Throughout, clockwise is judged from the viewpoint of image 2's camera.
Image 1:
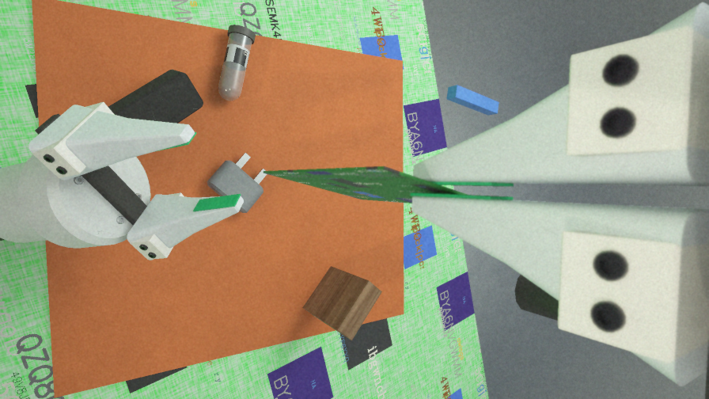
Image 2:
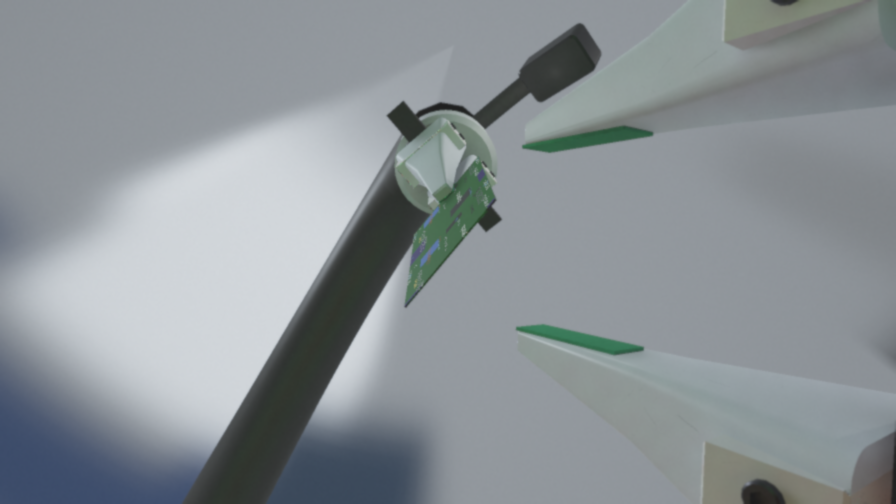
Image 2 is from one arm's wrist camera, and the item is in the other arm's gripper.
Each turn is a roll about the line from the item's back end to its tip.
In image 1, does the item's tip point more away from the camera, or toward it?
Away
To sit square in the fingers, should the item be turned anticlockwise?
No
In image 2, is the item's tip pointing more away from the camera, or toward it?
Toward
